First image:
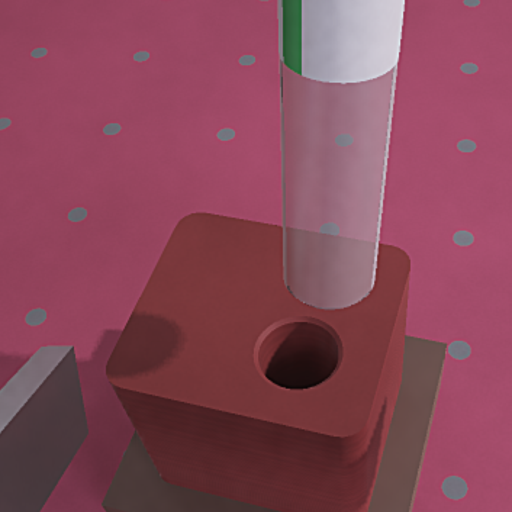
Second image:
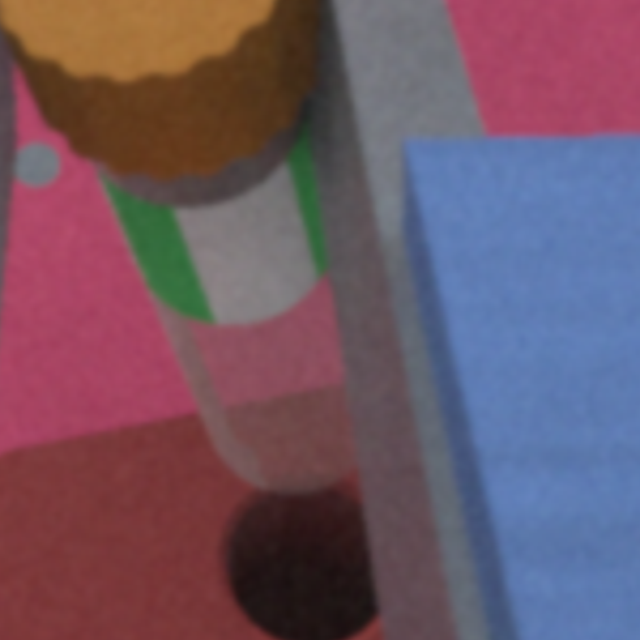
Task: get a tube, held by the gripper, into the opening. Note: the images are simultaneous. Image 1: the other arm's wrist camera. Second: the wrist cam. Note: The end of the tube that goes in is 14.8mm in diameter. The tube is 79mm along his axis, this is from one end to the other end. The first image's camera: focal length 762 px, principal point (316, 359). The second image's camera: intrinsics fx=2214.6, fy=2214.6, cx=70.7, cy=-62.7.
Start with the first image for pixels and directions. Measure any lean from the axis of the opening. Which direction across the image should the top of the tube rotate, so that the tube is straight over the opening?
Left
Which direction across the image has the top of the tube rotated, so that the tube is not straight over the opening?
Right
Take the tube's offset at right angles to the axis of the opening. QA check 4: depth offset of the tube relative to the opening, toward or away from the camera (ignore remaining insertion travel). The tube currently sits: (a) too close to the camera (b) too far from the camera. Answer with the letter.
a
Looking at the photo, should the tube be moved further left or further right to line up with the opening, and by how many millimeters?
Further left, 6.6 mm
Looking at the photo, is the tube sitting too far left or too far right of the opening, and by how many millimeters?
Too far right, 6.6 mm
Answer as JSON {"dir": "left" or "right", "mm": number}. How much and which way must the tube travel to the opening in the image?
{"dir": "left", "mm": 6.6}
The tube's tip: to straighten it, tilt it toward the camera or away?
Away, by 7°.
